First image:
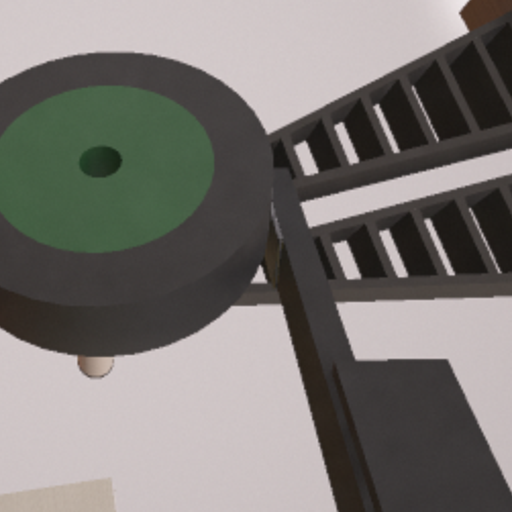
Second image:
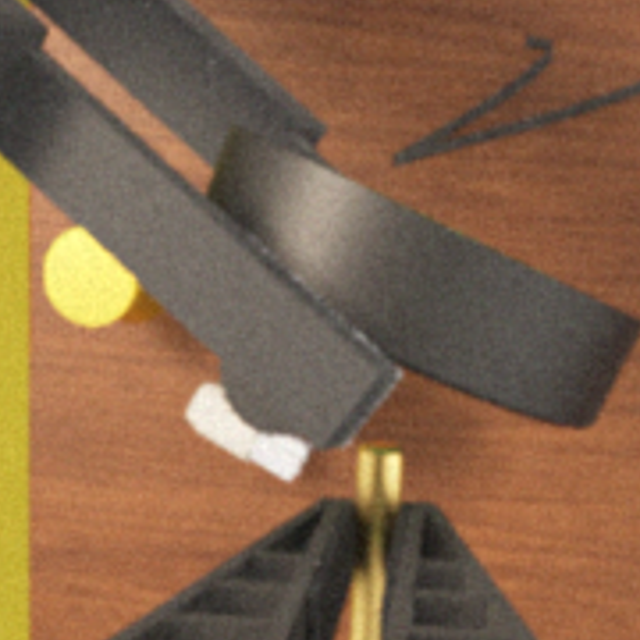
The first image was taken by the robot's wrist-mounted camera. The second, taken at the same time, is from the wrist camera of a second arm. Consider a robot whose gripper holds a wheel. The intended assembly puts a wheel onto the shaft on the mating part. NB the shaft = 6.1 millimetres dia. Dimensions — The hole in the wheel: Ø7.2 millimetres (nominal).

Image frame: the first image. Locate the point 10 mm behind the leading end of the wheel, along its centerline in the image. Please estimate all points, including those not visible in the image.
(102, 180)
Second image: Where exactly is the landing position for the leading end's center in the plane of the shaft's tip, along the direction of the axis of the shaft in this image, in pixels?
(390, 447)
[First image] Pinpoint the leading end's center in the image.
(107, 218)
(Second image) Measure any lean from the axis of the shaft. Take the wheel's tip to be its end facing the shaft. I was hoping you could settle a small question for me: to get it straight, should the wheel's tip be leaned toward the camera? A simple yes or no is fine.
Yes
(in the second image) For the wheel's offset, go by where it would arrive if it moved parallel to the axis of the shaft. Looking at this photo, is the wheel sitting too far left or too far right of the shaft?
It's sitting too far right.
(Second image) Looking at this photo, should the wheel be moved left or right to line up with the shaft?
It should be moved left.
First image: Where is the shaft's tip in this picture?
(98, 250)
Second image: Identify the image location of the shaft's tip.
(381, 444)
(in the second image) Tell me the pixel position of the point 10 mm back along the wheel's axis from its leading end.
(428, 260)
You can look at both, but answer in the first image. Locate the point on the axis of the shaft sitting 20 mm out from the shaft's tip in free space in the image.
(99, 217)
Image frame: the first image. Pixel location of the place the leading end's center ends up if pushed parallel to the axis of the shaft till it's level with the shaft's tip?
(105, 242)
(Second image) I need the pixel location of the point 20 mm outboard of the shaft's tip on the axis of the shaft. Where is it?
(389, 291)
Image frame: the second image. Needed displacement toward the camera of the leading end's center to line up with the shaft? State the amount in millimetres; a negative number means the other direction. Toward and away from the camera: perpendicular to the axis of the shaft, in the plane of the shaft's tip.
-1.8
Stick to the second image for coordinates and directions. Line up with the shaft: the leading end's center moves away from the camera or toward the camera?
Away
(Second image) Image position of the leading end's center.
(395, 333)
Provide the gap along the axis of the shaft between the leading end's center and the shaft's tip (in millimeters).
14.9 mm
